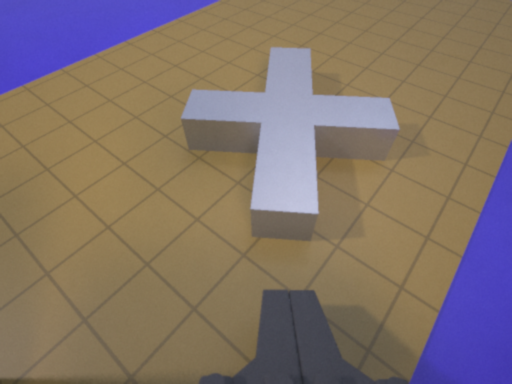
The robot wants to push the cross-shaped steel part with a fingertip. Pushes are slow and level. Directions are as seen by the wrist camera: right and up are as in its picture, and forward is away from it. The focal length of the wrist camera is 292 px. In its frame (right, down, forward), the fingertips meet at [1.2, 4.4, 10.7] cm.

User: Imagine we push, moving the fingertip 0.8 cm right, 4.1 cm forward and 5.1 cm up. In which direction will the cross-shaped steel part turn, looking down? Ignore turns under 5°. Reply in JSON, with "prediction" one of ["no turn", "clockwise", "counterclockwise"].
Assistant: {"prediction": "no turn"}
